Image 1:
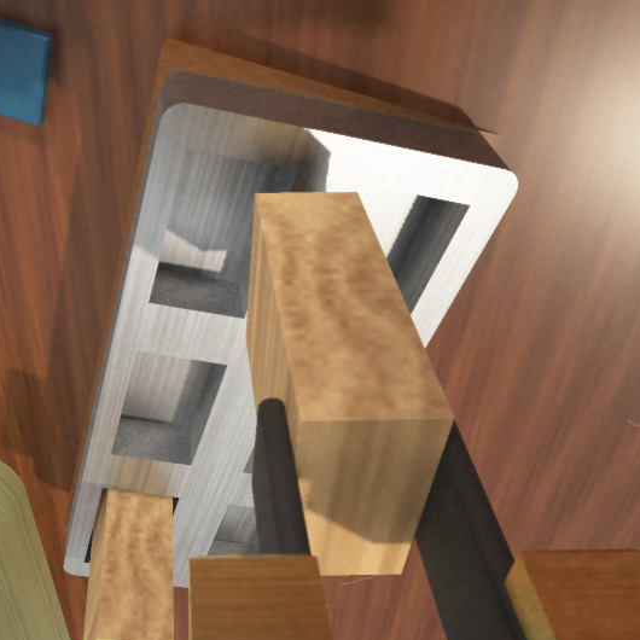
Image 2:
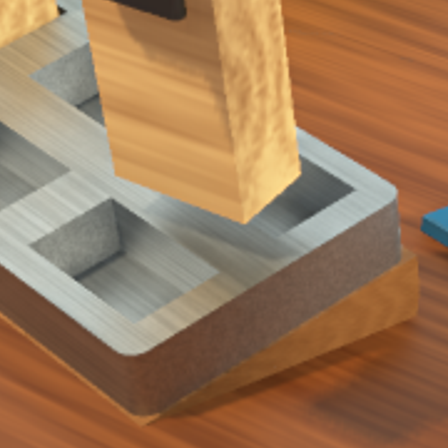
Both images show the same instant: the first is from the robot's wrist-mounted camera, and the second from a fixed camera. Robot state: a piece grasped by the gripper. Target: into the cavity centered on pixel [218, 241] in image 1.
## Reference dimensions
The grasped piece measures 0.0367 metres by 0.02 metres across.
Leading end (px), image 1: (297, 269)
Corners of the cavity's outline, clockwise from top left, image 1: (186, 148), (297, 170), (244, 318), (148, 302)
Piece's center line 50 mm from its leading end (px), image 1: (343, 451)
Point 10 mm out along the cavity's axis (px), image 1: (220, 266)
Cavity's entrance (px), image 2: (259, 177)
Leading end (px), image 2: (207, 175)
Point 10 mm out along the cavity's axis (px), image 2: (254, 140)
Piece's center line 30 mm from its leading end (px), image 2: (188, 57)
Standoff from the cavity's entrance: 10.9 mm
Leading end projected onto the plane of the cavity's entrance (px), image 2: (213, 215)
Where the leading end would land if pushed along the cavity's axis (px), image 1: (290, 241)
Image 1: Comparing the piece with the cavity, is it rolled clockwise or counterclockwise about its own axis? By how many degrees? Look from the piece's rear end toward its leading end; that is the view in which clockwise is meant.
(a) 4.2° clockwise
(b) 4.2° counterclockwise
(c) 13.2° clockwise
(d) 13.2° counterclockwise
d
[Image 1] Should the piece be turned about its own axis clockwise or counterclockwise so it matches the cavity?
Clockwise
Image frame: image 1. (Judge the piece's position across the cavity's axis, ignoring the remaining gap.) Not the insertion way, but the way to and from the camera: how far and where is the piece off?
3.8 mm too far from the camera
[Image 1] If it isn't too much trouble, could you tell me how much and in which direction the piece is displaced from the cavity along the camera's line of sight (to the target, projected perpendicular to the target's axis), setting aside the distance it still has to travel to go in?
3.8 mm away from the camera
